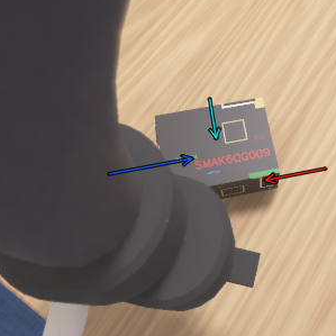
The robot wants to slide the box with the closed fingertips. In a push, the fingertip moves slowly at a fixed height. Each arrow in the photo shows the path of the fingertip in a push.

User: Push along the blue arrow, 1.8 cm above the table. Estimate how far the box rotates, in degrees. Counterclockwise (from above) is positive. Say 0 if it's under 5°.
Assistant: 0
